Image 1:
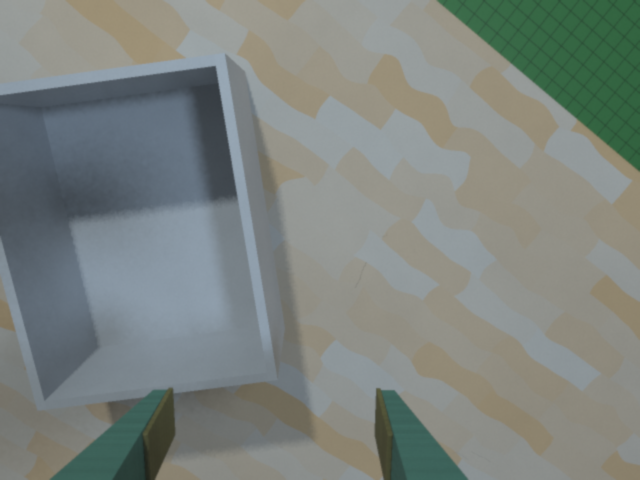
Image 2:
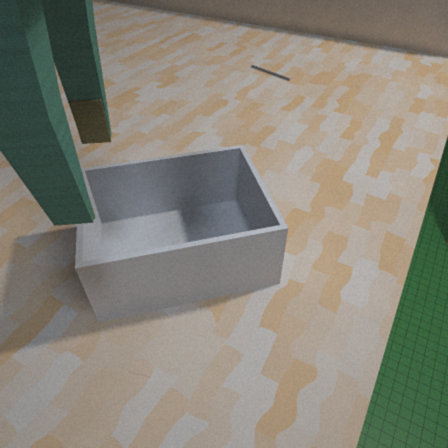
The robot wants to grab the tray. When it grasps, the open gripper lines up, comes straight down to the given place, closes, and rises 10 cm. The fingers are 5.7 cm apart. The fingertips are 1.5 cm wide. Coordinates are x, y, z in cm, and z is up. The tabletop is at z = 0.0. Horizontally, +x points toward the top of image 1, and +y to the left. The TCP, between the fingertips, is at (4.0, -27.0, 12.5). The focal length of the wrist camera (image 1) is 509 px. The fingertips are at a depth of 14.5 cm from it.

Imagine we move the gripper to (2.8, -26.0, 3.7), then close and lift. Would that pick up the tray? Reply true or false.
true

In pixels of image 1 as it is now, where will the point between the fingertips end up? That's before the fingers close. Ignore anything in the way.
(268, 330)

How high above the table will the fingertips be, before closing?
3.7 cm
